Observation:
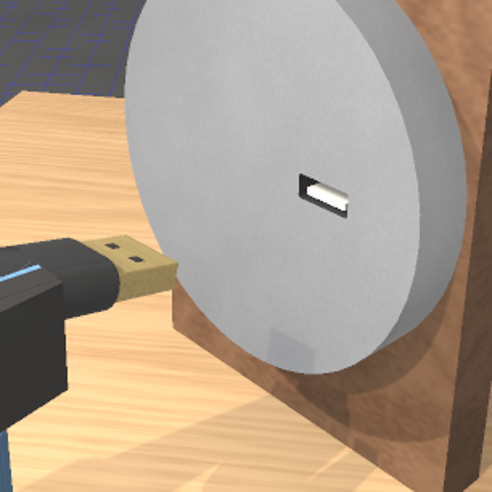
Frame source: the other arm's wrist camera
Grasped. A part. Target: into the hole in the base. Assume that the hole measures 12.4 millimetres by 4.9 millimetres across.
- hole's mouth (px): [322, 195]
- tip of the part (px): [149, 261]
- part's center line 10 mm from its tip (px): [99, 270]
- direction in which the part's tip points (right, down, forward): [0.57, -0.04, 0.82]
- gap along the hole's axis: 37.9 mm
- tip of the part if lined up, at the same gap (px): [149, 262]
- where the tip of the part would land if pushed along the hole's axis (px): [322, 194]
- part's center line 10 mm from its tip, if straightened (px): [93, 283]
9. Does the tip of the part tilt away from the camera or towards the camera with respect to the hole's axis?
away
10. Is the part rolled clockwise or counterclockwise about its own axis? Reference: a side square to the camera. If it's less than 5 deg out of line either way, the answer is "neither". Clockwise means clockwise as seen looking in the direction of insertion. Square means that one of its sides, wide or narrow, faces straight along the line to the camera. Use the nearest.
clockwise
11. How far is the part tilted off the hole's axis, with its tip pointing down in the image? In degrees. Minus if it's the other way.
8
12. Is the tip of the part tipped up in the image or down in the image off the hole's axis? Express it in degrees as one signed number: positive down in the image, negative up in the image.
8
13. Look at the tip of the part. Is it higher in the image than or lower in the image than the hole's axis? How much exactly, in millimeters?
higher, 0.2 mm
